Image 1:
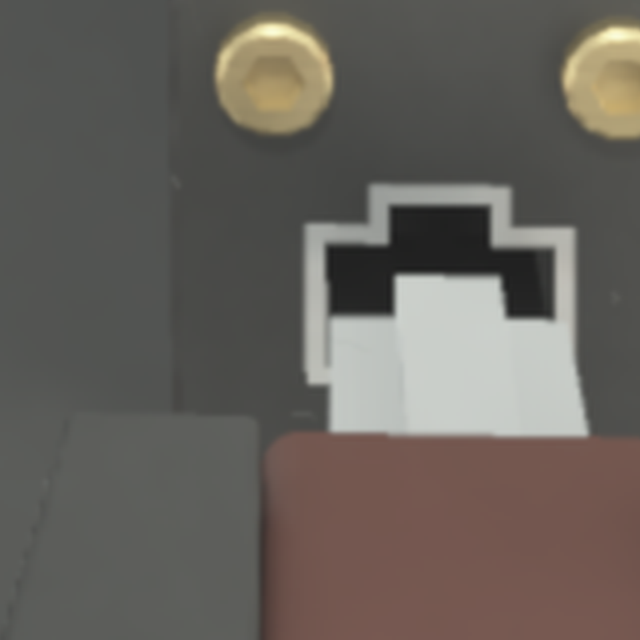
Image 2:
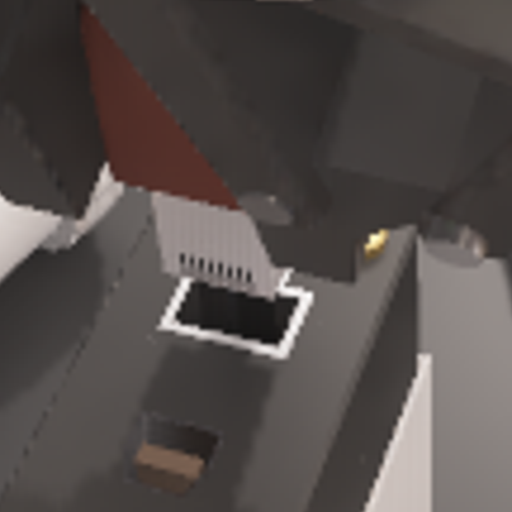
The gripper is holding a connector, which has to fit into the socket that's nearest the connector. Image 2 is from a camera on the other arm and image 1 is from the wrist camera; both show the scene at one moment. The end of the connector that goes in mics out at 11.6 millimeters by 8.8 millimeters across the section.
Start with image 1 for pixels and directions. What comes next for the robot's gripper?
It's lined up and straight, so push it straight in.
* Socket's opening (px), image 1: x=440, y=306
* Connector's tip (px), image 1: x=447, y=379
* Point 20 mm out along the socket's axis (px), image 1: x=461, y=524
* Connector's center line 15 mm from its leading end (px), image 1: x=465, y=554
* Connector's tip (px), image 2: x=230, y=262
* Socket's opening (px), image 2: x=237, y=310
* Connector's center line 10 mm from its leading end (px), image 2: x=222, y=194
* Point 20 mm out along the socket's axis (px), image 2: x=219, y=177
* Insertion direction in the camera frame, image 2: [0.04, 0.64, 0.77]
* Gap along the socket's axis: 0.0075 m
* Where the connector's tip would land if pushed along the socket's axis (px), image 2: x=237, y=309
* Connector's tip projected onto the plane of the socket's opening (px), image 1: x=439, y=305
